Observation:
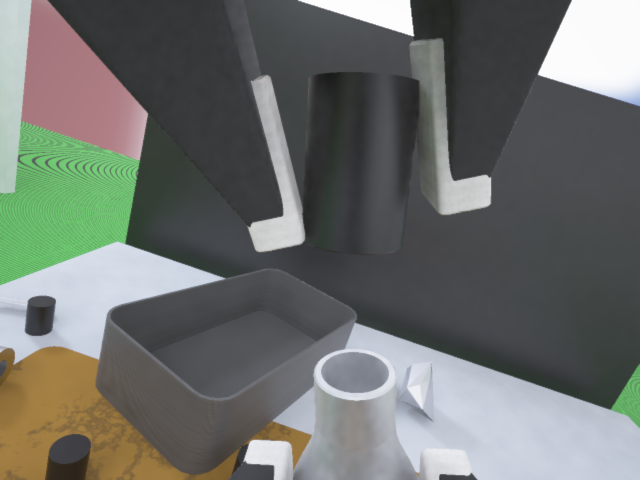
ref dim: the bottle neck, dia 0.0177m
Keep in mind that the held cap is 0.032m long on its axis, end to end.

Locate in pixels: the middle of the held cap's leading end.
(351, 240)
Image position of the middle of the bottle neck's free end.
(354, 370)
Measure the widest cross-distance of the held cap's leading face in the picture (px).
102
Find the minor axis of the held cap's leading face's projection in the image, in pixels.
26
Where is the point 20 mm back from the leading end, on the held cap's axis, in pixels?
(359, 144)
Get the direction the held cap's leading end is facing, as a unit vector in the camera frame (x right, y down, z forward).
[-0.06, 0.96, 0.26]
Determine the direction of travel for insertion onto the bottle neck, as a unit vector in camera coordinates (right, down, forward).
[0.03, 0.96, 0.27]
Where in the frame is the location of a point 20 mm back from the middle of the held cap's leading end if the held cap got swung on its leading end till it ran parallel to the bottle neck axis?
(350, 144)
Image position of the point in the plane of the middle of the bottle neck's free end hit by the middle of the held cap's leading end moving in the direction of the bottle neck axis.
(352, 350)
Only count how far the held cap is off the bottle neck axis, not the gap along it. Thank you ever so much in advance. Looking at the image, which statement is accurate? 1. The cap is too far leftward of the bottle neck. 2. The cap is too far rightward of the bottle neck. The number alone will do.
1
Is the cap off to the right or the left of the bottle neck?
It's off to the left.
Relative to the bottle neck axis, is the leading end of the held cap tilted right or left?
left
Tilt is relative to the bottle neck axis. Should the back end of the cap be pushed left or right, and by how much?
Left, 5°
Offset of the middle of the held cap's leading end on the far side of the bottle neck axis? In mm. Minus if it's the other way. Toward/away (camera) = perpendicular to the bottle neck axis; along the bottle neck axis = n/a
7.9
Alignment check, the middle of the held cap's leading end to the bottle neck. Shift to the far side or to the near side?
near side
